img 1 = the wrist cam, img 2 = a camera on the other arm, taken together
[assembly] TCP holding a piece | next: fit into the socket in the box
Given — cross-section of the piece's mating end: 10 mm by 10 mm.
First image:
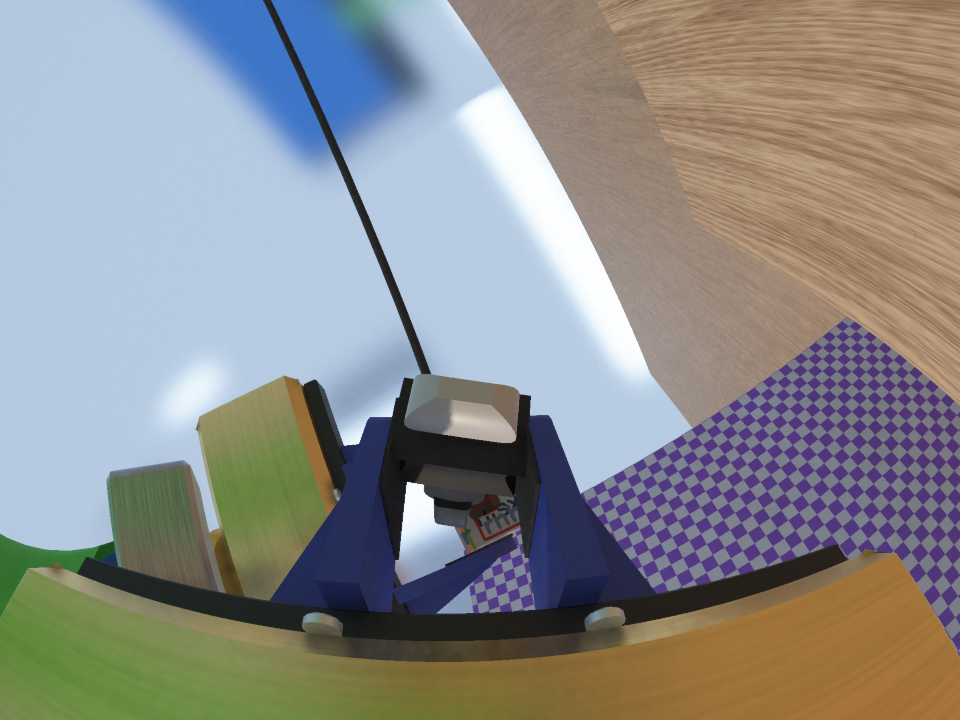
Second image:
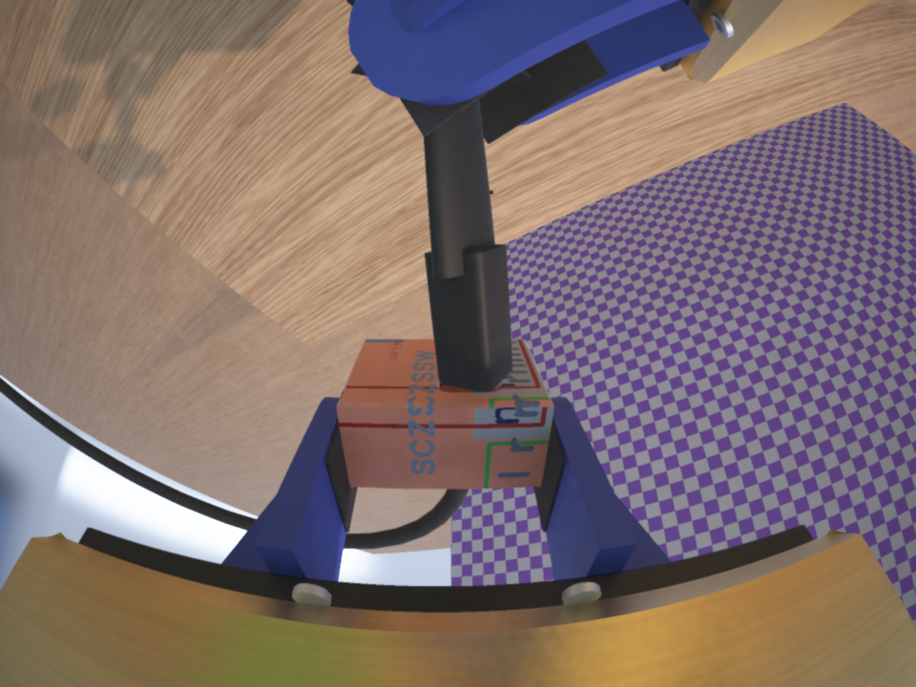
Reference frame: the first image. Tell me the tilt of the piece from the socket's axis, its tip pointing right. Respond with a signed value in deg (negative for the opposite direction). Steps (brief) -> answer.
Tip at (451, 511)
50 mm back along its center line: (458, 449)
If it were straight, that would be at (453, 477)
The difference has a component of 5.0 px right
At about 4.98 px/mm, that's 5.0 / 4.98 = 1.0 mm
Its back end leans asin(1.0 / 50) = 1° that way, so its tip points left
So: -1

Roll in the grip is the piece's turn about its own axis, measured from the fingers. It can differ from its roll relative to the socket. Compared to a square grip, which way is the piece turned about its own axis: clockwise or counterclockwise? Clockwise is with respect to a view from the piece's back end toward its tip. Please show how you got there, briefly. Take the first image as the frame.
Across its tip, its midline runs from (436, 508) to (467, 513)
Square in the fingers, that would run from (436, 511) to (467, 511)
So it's rolled about 9° clockwise
So: Clockwise

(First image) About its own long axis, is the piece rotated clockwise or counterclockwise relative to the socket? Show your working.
Across its tip, its midline runs from (436, 508) to (467, 513)
Matched to the socket, that would run from (438, 517) to (465, 505)
So it's rolled about 33° clockwise
So: Clockwise

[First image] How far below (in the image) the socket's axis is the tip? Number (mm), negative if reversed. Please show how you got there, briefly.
Tip at (451, 511), socket at (479, 498)
Gap along the axis ≈ 5.6 mm
Pushed straight in, it lands at (451, 513)
Its miss has a component of 15.5 px down in the image
Scale that way ≈ 3.01 px/mm
Offset = 15.5 / 3.01 = 5.1 mm
So: 5.1

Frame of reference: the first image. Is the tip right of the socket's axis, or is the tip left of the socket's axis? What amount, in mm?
Left, 9.0 mm

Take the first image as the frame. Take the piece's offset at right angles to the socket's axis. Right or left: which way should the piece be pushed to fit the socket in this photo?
It should be pushed to the right.

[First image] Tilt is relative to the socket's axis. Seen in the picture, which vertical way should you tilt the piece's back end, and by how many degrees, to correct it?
Down, 7°
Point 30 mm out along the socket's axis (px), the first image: (487, 479)
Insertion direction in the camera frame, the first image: [-0.07, 0.47, 0.88]
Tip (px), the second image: (476, 376)
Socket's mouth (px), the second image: (468, 376)
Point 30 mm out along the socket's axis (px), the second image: (472, 220)
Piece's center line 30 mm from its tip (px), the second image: (460, 191)
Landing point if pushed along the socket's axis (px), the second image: (475, 404)

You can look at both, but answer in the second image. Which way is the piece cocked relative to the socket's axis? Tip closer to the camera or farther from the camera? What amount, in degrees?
Closer, 4°

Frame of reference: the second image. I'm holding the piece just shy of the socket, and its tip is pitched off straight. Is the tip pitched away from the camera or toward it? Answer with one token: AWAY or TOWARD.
TOWARD

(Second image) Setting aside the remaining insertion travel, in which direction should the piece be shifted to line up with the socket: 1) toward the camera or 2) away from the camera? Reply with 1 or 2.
2

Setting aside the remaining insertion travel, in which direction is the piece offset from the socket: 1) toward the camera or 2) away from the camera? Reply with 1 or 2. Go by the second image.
1
